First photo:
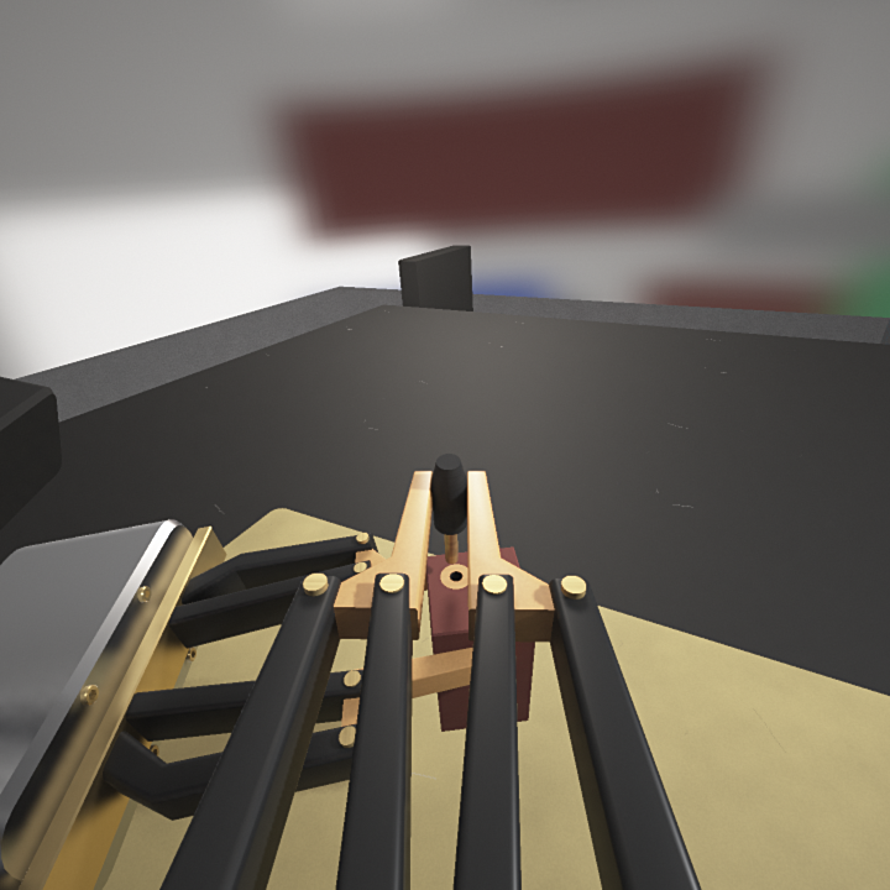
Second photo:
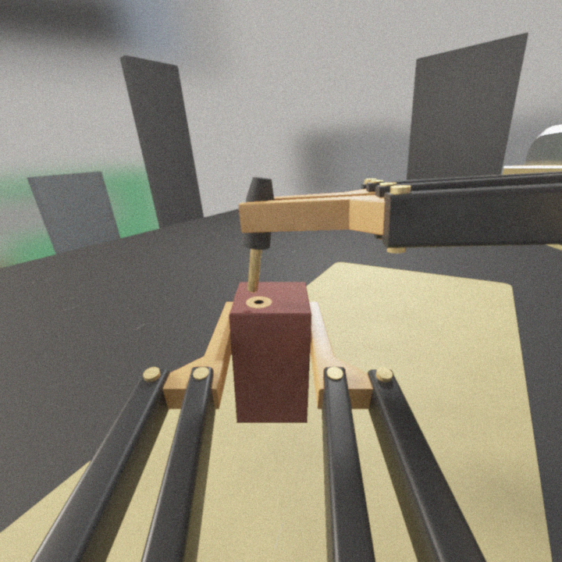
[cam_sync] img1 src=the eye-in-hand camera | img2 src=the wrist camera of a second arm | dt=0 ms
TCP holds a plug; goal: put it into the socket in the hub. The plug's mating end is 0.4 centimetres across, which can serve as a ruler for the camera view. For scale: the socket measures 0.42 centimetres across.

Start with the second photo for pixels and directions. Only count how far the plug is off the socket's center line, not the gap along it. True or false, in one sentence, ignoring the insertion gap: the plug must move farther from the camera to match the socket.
True, it must move farther from the camera.
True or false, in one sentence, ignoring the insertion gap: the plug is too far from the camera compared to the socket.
False, it is not too far from the camera.
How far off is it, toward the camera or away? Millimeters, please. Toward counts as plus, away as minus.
+1 mm
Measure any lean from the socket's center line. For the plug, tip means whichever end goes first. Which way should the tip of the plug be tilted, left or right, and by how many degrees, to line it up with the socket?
Right, 7 degrees
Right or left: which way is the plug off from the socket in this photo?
It's off to the left.
